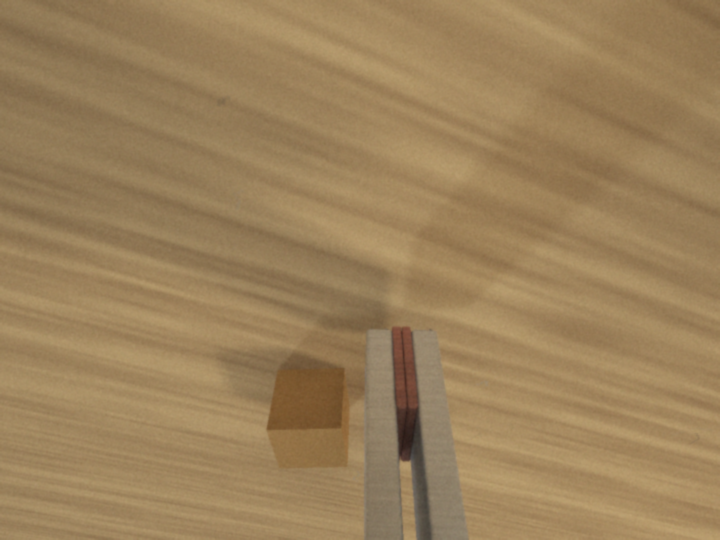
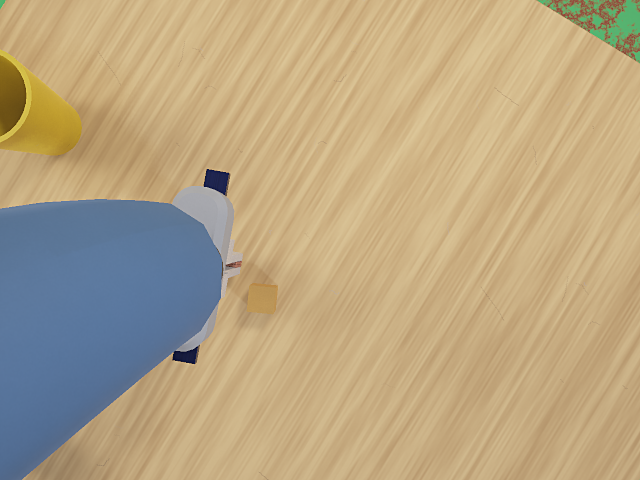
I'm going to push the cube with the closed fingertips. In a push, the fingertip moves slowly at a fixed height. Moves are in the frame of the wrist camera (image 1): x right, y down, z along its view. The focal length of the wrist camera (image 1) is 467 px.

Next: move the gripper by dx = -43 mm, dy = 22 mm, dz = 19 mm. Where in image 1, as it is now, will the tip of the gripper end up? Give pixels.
(254, 415)

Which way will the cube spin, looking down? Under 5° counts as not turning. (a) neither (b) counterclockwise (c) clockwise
b

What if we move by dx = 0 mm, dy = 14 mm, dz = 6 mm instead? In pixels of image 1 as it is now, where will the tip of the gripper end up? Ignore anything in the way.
(396, 399)

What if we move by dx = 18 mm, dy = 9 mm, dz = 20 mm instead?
(451, 370)

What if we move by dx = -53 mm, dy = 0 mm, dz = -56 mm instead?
(69, 424)

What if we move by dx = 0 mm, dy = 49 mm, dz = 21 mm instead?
(392, 498)

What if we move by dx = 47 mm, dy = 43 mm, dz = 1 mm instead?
(571, 515)
